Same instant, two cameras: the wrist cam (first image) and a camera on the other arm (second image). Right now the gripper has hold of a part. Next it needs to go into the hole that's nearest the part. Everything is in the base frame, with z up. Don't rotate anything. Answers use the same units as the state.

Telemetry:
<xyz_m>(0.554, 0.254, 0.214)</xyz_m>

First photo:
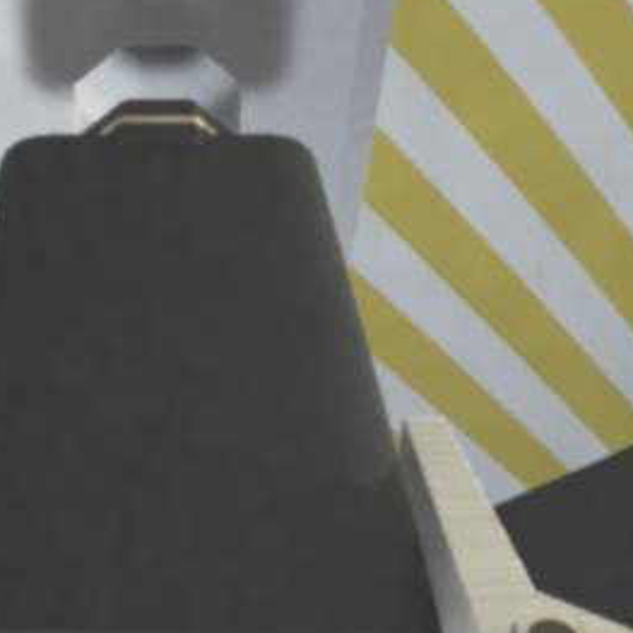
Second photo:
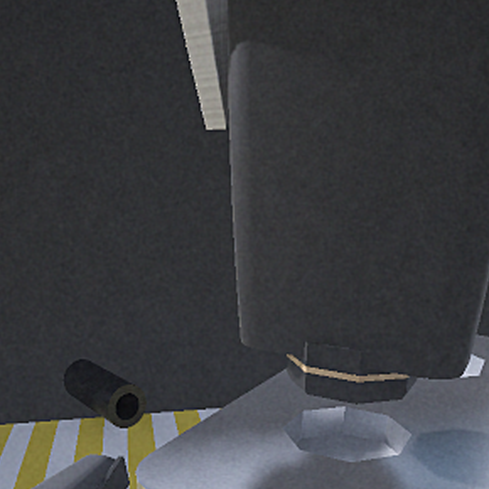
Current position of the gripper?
(0.554, 0.254, 0.214)
